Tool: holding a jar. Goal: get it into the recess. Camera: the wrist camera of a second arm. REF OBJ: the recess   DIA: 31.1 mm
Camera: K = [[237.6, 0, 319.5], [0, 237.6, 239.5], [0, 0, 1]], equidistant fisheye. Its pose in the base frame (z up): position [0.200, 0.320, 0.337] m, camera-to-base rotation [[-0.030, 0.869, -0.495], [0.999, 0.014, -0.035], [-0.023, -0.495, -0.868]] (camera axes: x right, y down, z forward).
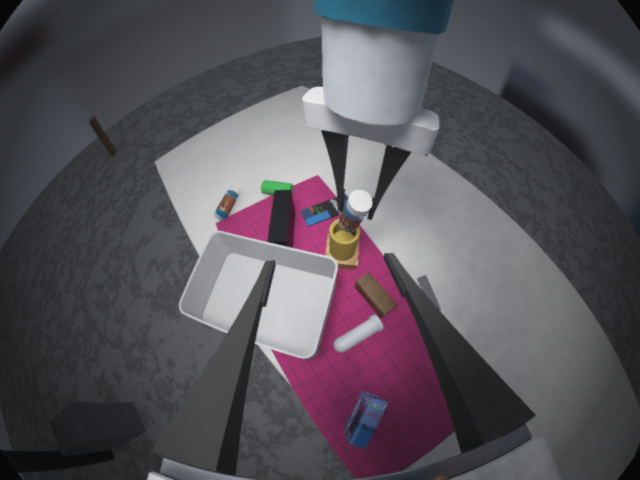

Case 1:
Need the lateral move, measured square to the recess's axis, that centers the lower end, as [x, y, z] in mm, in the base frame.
[2.5, -3.6, 0.0]
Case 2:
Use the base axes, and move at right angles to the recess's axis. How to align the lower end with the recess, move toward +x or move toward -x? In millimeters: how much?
2.5 mm +x
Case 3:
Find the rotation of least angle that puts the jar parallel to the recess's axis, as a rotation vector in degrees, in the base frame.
[6, -14, 0]
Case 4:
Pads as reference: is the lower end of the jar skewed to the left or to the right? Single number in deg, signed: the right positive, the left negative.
-10.1
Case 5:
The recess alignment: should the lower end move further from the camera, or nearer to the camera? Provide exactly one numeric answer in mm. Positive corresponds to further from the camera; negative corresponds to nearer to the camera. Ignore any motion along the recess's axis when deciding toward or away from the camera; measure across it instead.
-3.0
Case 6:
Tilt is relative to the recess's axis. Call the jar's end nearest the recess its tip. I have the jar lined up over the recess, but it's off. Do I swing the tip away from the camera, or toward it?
Toward the camera.
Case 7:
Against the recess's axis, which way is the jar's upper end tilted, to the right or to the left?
right
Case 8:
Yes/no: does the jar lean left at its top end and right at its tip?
no
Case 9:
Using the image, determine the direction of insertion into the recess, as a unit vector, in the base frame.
[0.00, 0.00, -1.00]
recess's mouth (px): (344, 230)
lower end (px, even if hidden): (348, 223)
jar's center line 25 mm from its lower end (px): (352, 216)
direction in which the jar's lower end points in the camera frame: [-0.08, 0.27, 0.96]
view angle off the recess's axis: 32.2 deg
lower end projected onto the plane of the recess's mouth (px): (347, 229)
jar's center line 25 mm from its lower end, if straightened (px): (349, 211)
